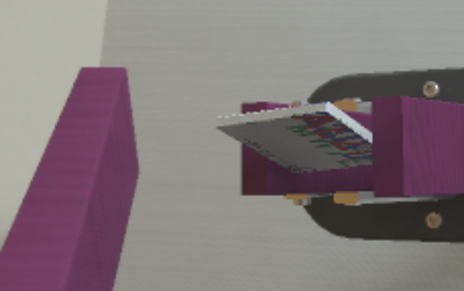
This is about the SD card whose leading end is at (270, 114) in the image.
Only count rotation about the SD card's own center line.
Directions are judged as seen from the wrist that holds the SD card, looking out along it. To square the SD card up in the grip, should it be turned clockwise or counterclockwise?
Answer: counterclockwise
